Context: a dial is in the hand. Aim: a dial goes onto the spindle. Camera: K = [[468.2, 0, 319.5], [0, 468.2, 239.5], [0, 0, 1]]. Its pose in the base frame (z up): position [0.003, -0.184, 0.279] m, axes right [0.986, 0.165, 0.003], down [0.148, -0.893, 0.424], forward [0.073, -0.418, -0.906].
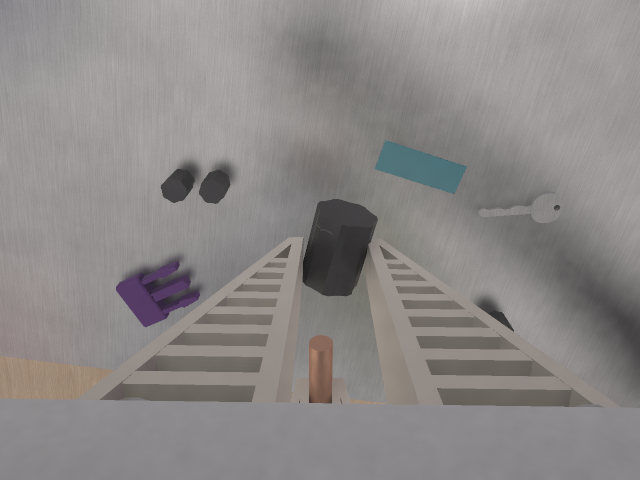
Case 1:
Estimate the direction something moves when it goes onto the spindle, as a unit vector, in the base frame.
[0.16, -0.99, -0.05]
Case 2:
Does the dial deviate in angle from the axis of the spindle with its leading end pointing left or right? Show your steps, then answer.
Leading end at (328, 280)
10 mm back along its center line: (337, 247)
If it were straight, that would be at (328, 246)
The difference has a component of 8.8 px right
At about 3.98 px/mm, that's 8.8 / 3.98 = 2.2 mm
Its tail end leans asin(2.2 / 10) = 13° that way, so its leading end points left
=> Left
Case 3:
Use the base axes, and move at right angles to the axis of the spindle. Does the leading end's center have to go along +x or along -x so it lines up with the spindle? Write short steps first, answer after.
Move right ≈ -1.7 mm, along [0.99, 0.16, 0.02]
Move to the far side ≈ 1.3 mm, along [0.01, 0.05, -1.00]
x: -1.7 × 0.99 + 1.3 × 0.01 = -1.7 mm
=> -x
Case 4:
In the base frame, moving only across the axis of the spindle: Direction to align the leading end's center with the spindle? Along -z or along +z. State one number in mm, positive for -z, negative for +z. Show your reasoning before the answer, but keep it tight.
Move right ≈ -1.7 mm, along [0.99, 0.16, 0.02]
Move to the far side ≈ 1.3 mm, along [0.01, 0.05, -1.00]
z: -1.7 × 0.02 + 1.3 × -1.0 = -1.3 mm
=> 1.3
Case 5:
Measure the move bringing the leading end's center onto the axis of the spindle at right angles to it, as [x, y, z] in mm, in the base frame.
[-1.7, -0.2, -1.3]
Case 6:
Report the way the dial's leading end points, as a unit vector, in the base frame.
[-0.06, -1.00, -0.05]
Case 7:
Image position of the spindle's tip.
(321, 343)
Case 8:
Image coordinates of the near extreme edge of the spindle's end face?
(320, 351)
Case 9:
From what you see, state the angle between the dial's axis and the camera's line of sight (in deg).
59°
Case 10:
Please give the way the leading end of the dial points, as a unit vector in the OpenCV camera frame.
[-0.23, 0.86, 0.45]
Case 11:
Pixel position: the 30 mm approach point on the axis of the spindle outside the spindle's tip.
(322, 251)
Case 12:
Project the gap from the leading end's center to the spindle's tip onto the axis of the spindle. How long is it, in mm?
22.1 mm
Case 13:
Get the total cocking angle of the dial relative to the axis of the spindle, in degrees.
13°
